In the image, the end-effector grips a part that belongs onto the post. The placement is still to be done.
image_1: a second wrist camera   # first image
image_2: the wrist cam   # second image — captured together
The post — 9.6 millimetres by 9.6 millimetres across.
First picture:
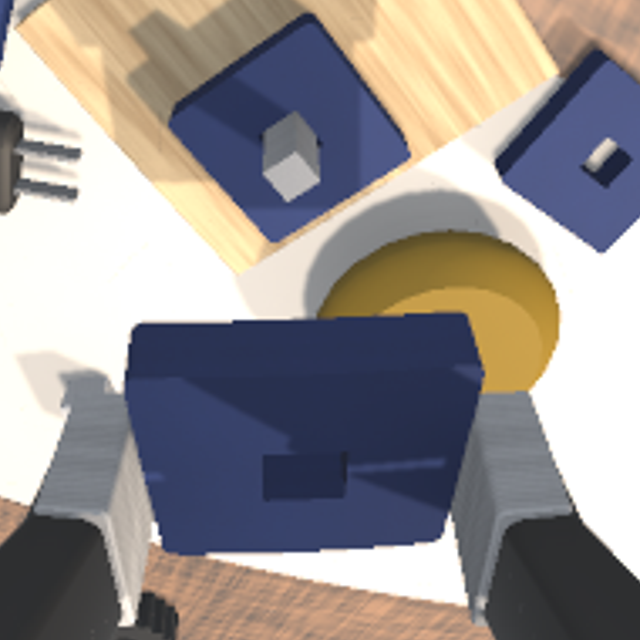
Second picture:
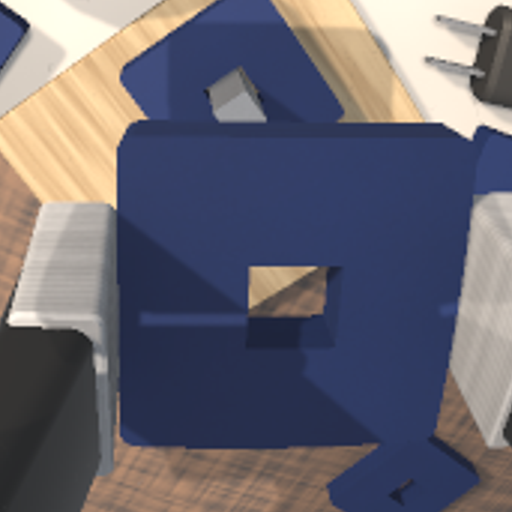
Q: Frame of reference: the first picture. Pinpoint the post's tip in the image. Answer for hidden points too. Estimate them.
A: (291, 177)

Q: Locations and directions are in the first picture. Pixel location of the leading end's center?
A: (300, 422)

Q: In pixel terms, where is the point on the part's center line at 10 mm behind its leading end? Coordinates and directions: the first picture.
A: (304, 476)

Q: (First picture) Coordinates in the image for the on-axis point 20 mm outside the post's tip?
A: (293, 222)

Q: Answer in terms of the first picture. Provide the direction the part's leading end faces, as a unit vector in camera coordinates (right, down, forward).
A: [-0.06, -0.53, 0.85]

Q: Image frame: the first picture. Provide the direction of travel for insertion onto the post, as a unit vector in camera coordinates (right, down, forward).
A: [-0.03, -0.43, 0.90]

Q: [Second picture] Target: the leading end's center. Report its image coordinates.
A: (285, 278)

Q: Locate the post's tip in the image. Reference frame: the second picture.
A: (240, 117)

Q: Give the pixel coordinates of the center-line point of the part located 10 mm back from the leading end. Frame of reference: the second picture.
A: (293, 308)

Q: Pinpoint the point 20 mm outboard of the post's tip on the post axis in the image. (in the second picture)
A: (248, 143)

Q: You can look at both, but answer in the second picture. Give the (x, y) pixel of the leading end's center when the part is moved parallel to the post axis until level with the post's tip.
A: (239, 118)

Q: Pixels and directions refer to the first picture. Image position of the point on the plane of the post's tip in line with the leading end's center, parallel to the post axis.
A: (292, 176)

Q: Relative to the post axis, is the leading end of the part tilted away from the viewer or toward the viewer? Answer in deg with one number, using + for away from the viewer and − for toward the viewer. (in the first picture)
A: -6

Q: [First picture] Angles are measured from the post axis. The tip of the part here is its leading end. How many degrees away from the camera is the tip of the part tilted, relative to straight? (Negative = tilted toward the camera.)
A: -6°

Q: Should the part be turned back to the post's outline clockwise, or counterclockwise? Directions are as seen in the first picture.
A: counterclockwise

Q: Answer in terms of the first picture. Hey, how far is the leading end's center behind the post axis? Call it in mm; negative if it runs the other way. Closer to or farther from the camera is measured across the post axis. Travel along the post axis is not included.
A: -0.3

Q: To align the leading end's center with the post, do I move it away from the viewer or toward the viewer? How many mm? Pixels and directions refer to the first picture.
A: 0.3 mm away

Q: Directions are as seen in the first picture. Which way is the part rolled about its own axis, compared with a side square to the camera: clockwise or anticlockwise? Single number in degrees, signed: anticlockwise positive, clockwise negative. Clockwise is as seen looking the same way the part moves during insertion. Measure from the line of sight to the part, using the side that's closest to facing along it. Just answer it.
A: -3

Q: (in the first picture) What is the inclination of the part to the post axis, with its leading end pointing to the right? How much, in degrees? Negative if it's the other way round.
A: -2

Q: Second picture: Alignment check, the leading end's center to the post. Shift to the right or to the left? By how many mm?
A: 0.3 mm right
